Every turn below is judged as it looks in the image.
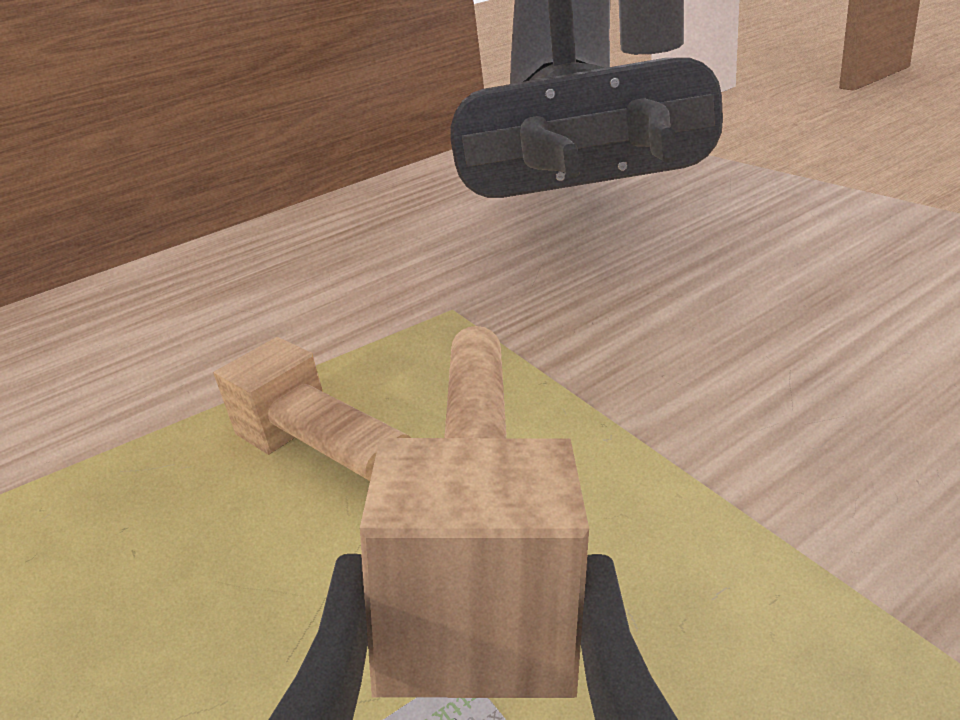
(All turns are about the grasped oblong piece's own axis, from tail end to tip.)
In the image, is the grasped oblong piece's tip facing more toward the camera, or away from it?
away
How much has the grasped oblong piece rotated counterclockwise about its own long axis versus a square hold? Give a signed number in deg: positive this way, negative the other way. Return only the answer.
0
